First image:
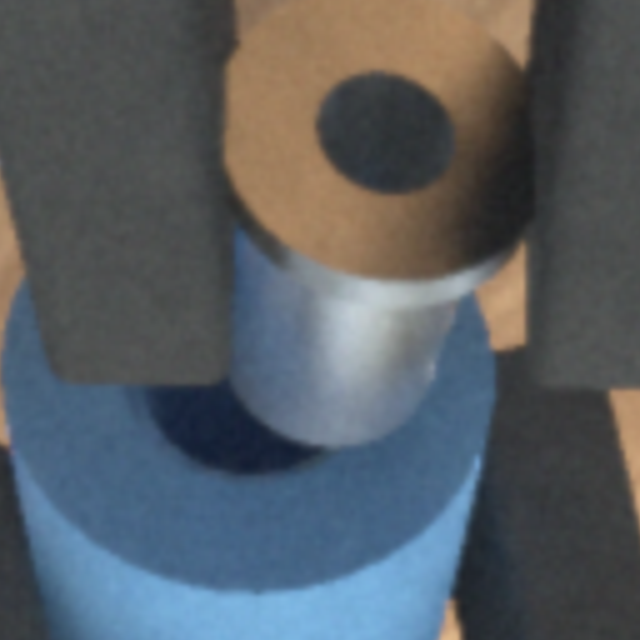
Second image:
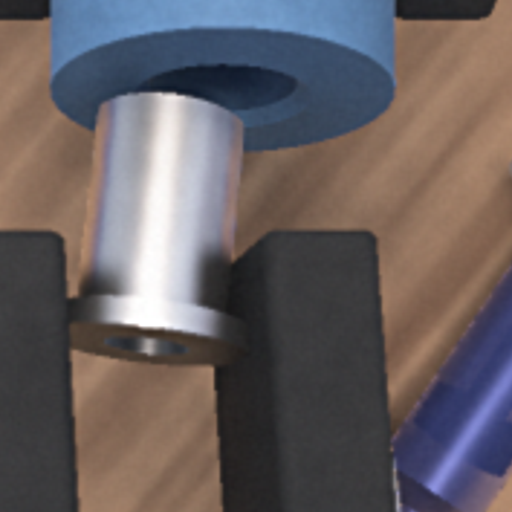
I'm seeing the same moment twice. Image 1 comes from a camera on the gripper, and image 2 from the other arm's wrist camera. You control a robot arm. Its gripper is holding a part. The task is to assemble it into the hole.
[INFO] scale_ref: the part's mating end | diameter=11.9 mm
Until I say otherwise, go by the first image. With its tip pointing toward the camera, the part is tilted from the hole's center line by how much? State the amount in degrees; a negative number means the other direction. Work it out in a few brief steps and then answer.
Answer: If it were straight, the part would be seen about 33° from end-on
It's seen about 33° from end-on
Its tail end leans 33 - 33 = 0°
Answer: 0
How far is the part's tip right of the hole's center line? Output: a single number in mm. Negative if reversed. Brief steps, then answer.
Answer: Tip at [326, 349], hole at [248, 367]
Gap along the axis ≈ 2.5 mm
Pushed straight in, it lands at [324, 374]
Its miss has a component of 76.3 px right
Scale that way ≈ 17.7 px/mm
Offset = 76.3 / 17.7 = 4.3 mm
Answer: +4.3
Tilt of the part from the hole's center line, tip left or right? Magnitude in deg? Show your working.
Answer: Tip at [326, 349]
10 mm back along its center line: [356, 240]
If it were straight, that would be at [336, 237]
The difference has a component of 20.3 px right
At about 19.63 px/mm, that's 20.3 / 19.63 = 1.0 mm
Its tail end leans asin(1.0 / 10) = 6° that way, so its tip points left
Answer: left, 6°
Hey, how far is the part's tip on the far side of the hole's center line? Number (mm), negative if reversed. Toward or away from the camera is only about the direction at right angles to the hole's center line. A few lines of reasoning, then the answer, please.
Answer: The first image: tip at [326, 349], hole at [248, 367]
The second image: tip at [171, 122], hole at [222, 98]
Let g be the gap along the axis, d the offset away from the first image's camera, and s the offset to the right in the first image
s ≈ 4.3 mm
In the first image it looks 1.1 mm out along the axis: 0.54 g + 0.84 d - 0.03 s = 1.1
In the second image it looks 1.9 mm out along the axis: 0.94 g + 0.34 d - 0.09 s = 1.9
Solving: g = 2.5 mm, d = -0.1 mm
Answer: -0.1
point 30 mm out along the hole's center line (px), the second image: [222, 465]
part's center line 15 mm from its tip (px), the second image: [151, 304]
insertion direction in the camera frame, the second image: [0.00, -1.00, 0.10]
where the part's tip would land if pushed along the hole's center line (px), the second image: [171, 93]
